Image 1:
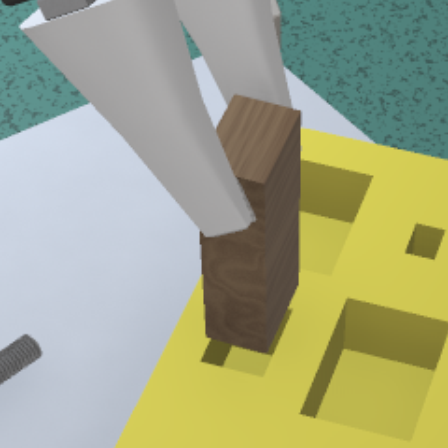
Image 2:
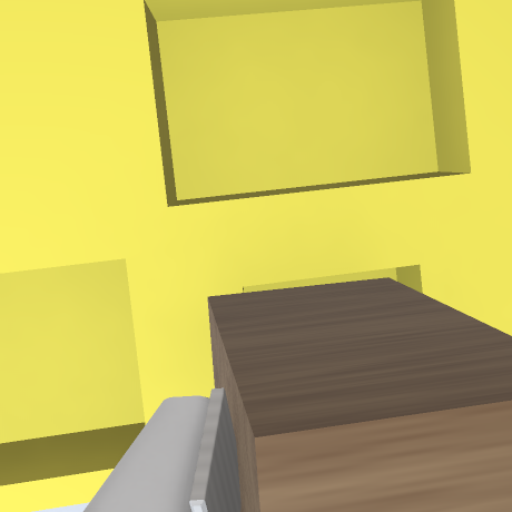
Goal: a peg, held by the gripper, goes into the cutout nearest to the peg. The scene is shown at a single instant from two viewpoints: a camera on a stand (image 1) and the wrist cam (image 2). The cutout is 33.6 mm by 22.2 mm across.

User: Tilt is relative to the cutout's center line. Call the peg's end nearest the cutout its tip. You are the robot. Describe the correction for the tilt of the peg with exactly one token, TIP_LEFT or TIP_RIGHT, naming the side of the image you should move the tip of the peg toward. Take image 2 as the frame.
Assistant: TIP_RIGHT
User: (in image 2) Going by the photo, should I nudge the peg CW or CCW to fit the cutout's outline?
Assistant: Nudge it 2° CCW.
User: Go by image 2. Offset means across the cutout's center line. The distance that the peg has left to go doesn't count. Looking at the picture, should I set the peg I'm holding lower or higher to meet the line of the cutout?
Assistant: higher
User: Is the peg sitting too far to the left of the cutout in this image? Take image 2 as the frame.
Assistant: Yes
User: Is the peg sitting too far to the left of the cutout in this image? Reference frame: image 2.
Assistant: Yes
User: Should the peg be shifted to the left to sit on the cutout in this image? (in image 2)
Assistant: No
